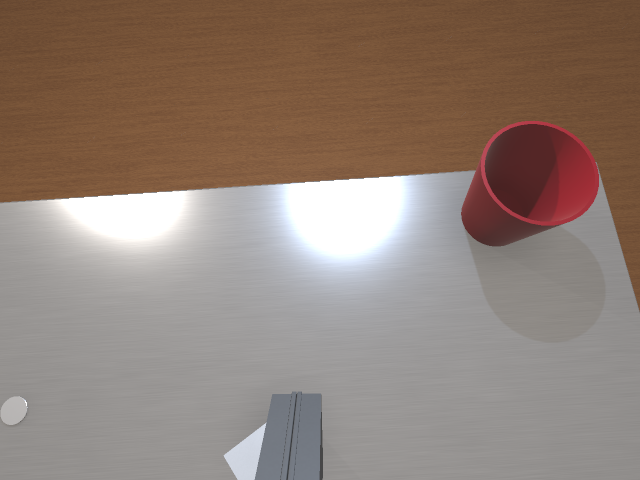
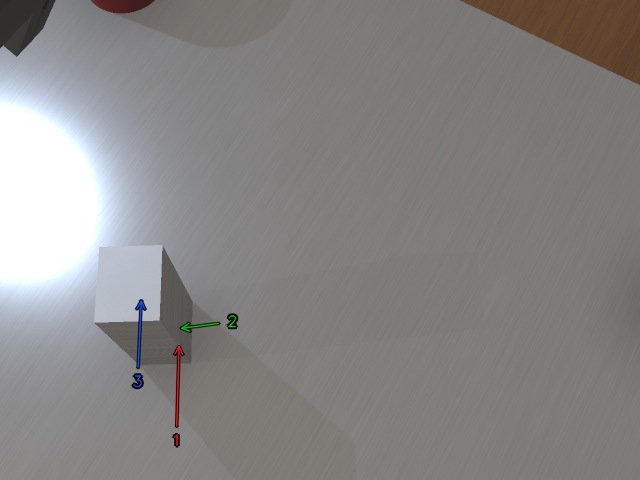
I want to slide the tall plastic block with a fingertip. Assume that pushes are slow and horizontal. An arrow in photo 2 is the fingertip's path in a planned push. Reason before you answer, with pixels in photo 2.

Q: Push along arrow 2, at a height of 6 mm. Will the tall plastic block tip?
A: Center of mass: (149, 310)
Path: (218, 323) to (181, 328)
The push is 6 mm up, and the edge of the base is 17 mm past the center of mass.
Tipping takes table friction over about 2.8, and most tables have less.
Answer: No
